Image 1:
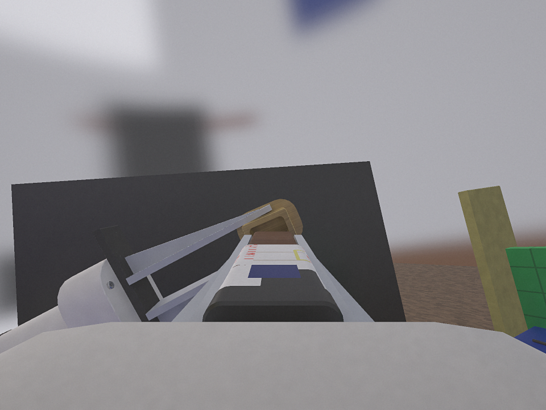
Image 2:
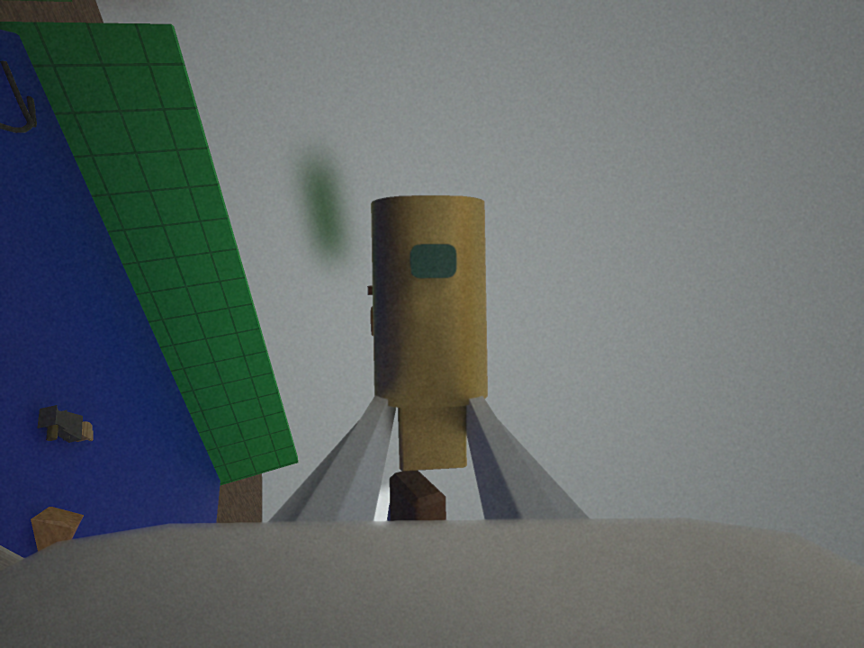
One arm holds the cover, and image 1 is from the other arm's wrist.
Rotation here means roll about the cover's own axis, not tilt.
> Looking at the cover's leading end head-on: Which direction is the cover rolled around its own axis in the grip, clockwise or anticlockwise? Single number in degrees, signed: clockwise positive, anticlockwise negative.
4.4
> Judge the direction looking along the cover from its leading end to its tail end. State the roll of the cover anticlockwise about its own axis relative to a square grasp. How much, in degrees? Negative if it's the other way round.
-4.4
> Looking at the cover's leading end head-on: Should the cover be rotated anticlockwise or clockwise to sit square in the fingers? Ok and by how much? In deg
anticlockwise, 4.4 degrees
